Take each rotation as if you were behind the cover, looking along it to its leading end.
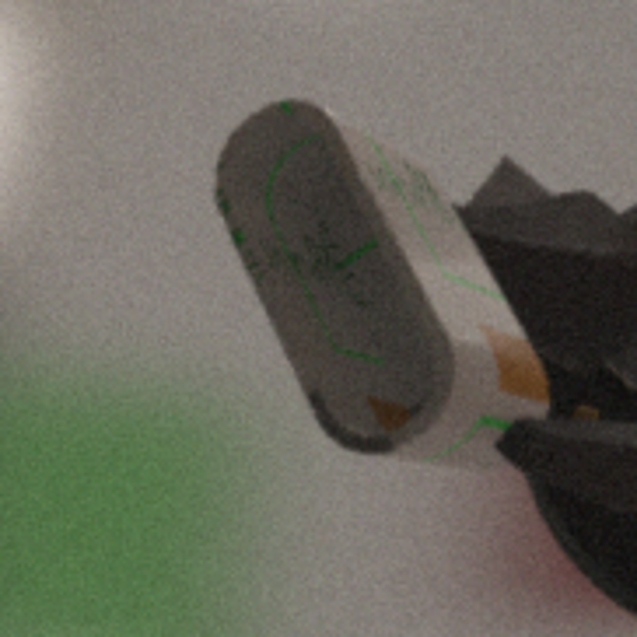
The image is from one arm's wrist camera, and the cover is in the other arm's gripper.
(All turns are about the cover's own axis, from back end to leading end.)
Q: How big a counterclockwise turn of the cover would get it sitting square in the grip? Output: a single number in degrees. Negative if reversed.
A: -17
